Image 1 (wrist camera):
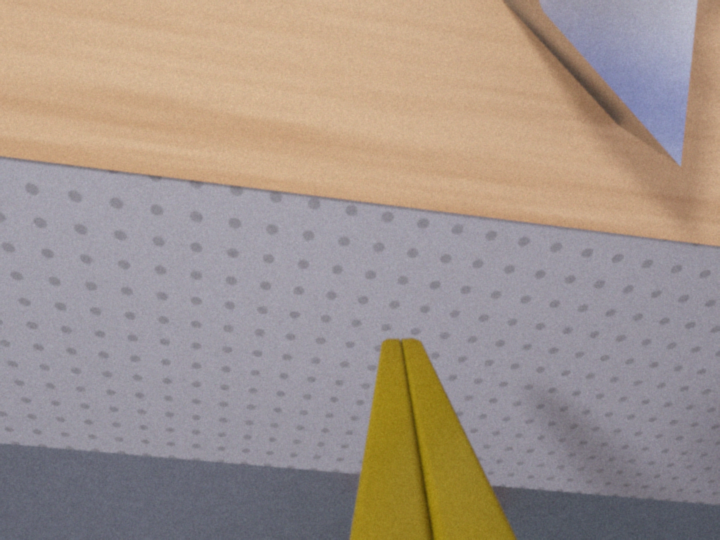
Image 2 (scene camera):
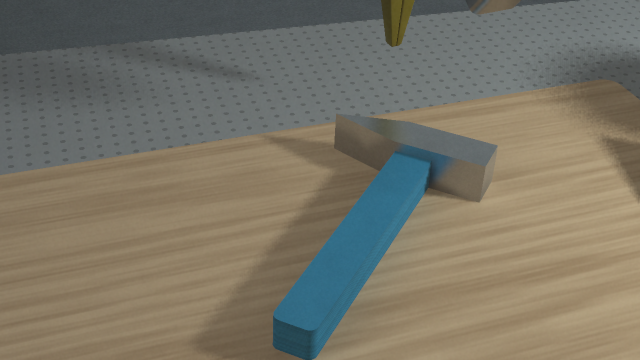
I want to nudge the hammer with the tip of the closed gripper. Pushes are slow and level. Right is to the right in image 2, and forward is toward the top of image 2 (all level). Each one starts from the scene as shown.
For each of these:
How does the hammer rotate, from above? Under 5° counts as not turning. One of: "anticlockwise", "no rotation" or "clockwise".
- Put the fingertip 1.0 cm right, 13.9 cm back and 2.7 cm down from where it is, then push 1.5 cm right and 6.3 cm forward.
anticlockwise
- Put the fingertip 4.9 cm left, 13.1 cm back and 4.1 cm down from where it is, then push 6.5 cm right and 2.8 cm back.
anticlockwise
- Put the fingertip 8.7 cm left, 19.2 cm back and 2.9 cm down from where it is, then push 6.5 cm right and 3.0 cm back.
anticlockwise
